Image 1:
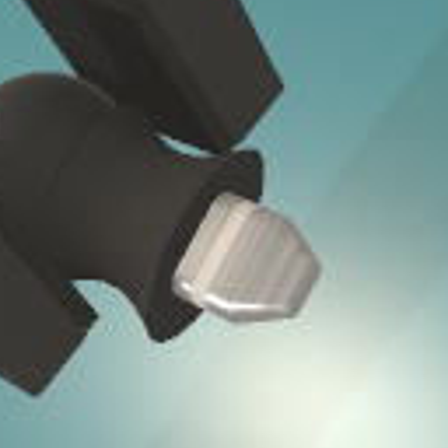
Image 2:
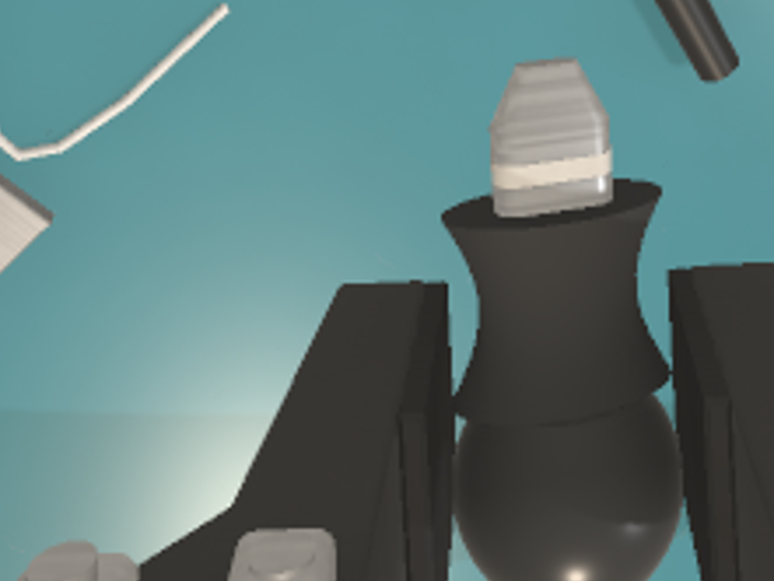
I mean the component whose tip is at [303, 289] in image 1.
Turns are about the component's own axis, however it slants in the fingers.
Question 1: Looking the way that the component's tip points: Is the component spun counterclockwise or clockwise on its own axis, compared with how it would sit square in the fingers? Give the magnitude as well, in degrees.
clockwise, 14°
